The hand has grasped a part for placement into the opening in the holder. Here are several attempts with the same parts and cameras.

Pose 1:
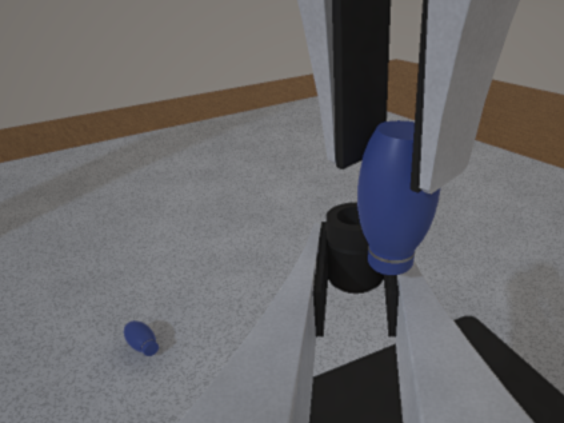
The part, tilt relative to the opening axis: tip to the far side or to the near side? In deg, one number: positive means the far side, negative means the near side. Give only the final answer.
2
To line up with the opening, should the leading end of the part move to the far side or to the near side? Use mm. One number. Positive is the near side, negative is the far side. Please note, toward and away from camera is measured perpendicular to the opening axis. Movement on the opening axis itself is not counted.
-26
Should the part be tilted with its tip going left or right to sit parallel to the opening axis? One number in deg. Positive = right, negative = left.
3

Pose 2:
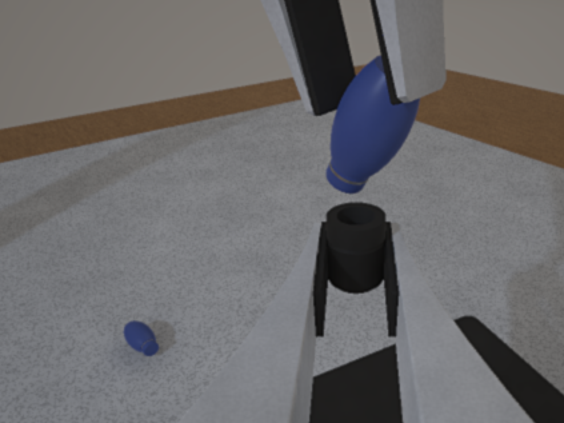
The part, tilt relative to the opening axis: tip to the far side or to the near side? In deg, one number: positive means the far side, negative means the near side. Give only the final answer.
16
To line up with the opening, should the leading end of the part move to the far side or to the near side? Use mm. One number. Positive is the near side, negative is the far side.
-4
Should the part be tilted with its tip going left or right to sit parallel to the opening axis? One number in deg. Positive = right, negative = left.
22
